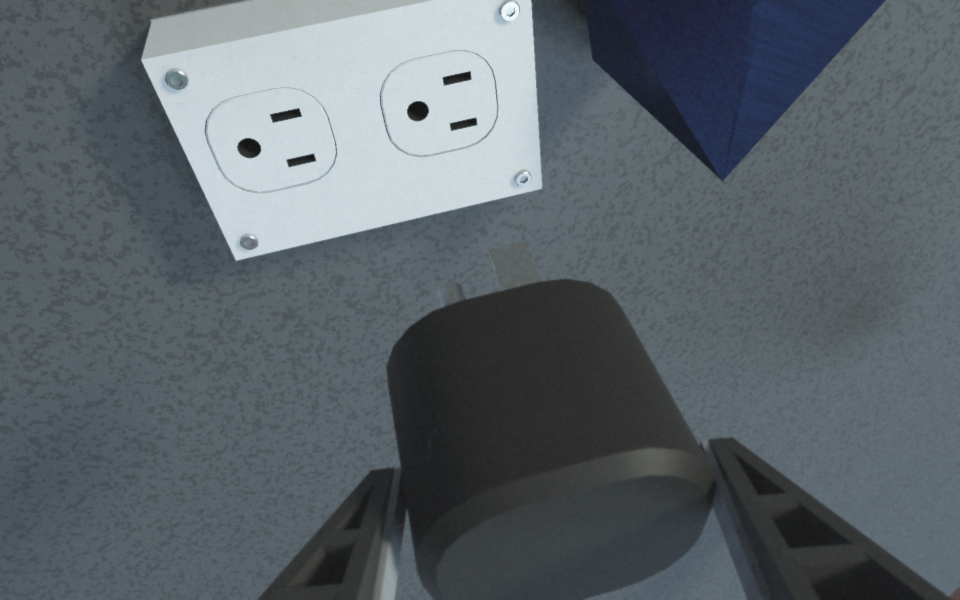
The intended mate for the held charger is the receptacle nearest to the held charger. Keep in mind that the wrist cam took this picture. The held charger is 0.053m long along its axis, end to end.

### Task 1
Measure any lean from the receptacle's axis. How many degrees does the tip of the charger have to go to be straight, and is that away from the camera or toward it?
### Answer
2.5°, toward the camera
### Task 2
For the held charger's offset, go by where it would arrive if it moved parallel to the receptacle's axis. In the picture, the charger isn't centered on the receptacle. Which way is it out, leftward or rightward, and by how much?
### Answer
Leftward, 5.4 mm
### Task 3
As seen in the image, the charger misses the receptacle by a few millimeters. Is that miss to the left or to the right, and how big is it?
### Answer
To the left, 5.4 mm
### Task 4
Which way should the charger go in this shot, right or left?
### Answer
It should go right.
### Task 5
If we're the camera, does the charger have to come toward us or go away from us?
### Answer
away from us
